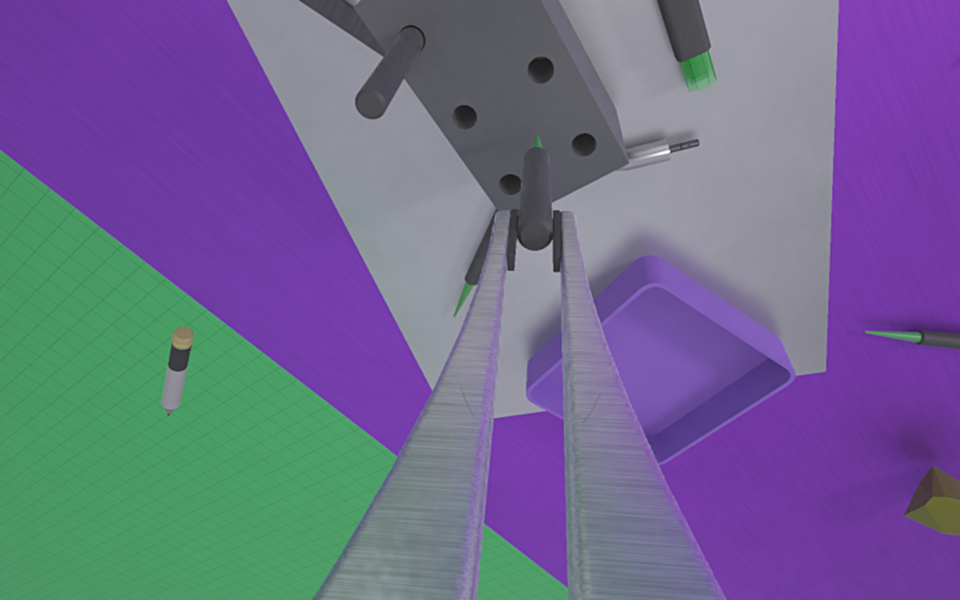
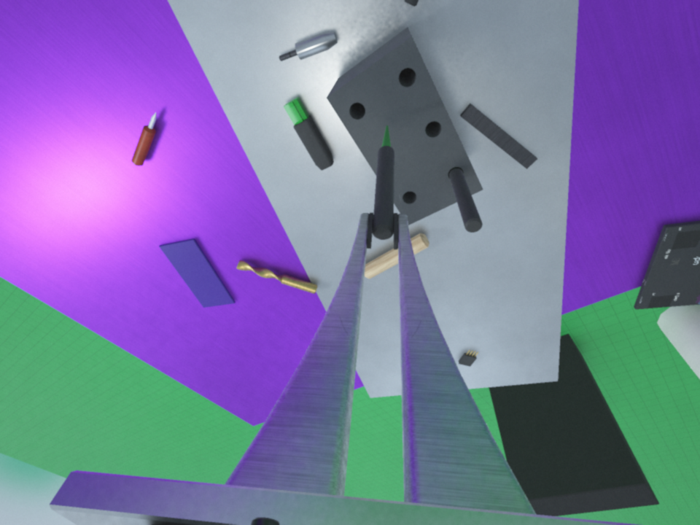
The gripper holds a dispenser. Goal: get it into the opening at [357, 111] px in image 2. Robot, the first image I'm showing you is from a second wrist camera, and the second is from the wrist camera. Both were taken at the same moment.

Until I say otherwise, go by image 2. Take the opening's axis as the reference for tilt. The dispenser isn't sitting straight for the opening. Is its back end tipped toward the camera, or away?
Away
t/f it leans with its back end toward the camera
false
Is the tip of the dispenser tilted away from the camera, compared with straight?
No
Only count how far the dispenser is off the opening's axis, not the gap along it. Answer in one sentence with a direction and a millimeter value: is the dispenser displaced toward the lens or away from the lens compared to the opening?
It is displaced 3.8 mm away from the lens.
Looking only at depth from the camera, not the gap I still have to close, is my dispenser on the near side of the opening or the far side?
It's on the far side.
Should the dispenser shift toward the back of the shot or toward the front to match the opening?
Toward the front
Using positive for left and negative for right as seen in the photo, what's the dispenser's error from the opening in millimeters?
-18.7 mm
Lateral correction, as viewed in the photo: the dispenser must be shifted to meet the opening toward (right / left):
Left
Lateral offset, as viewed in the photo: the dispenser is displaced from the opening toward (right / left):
Right
